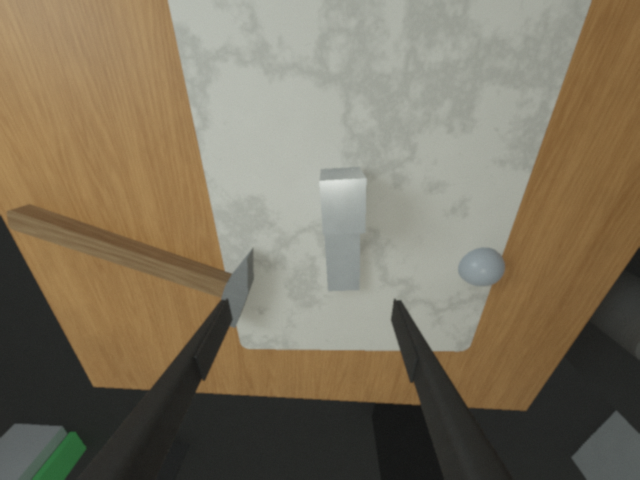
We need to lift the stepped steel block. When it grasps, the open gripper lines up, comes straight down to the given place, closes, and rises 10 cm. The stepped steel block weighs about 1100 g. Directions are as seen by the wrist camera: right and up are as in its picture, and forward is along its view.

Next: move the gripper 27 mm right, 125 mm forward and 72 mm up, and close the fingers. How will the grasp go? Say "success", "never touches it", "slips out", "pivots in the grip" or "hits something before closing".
success

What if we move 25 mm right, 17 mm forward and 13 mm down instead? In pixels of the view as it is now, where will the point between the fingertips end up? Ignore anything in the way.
(350, 321)

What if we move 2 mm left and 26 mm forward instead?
(309, 298)

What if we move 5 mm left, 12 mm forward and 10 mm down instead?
(303, 319)

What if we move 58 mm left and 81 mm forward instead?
(249, 284)

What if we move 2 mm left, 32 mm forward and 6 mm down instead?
(309, 306)

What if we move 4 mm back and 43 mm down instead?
(309, 388)

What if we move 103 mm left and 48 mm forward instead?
(179, 292)

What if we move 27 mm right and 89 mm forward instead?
(343, 283)
